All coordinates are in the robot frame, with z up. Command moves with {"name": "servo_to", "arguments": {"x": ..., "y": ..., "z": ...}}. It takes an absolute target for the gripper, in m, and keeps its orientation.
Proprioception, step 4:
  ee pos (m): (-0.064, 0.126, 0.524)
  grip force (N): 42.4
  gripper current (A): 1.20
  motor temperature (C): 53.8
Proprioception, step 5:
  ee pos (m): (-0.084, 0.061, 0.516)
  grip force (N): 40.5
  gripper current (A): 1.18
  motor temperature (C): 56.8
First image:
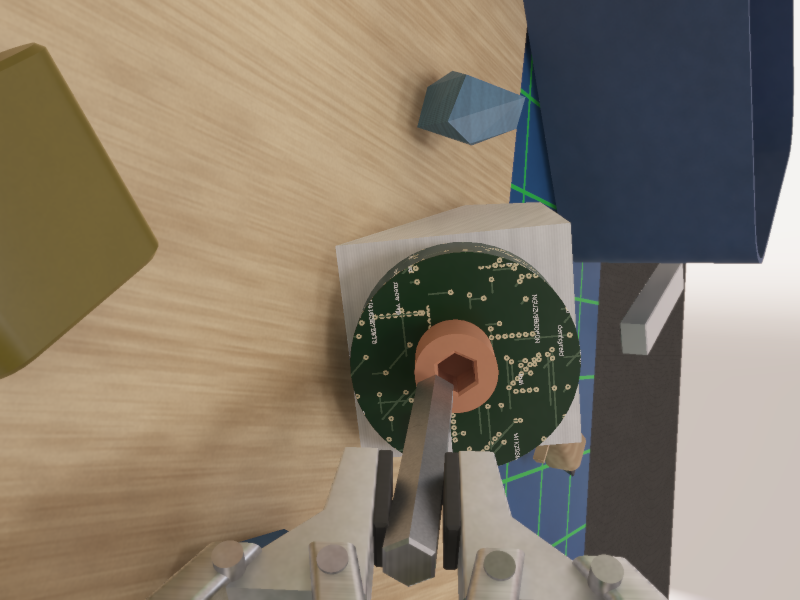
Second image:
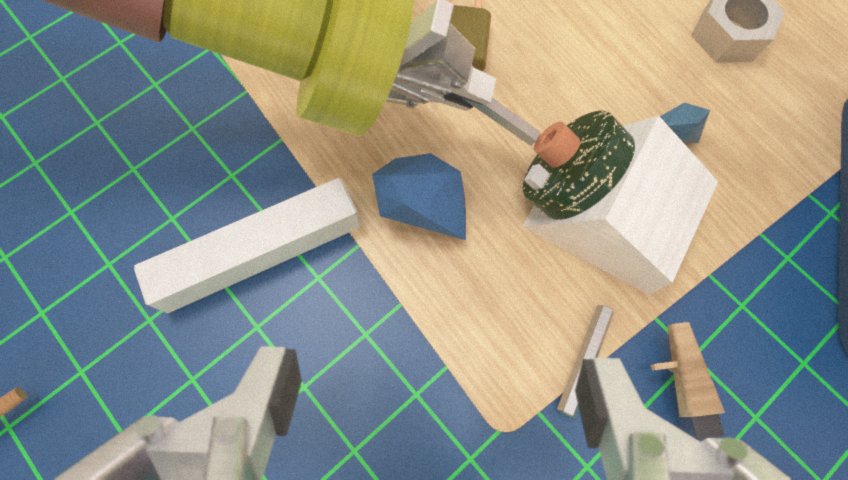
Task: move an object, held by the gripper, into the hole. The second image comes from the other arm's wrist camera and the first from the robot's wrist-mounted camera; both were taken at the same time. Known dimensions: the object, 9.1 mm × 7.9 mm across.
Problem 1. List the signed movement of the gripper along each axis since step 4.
(-0.020, -0.065, -0.008)
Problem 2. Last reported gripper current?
1.18 A
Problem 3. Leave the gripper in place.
{"name": "servo_to", "arguments": {"x": -0.084, "y": 0.061, "z": 0.516}}
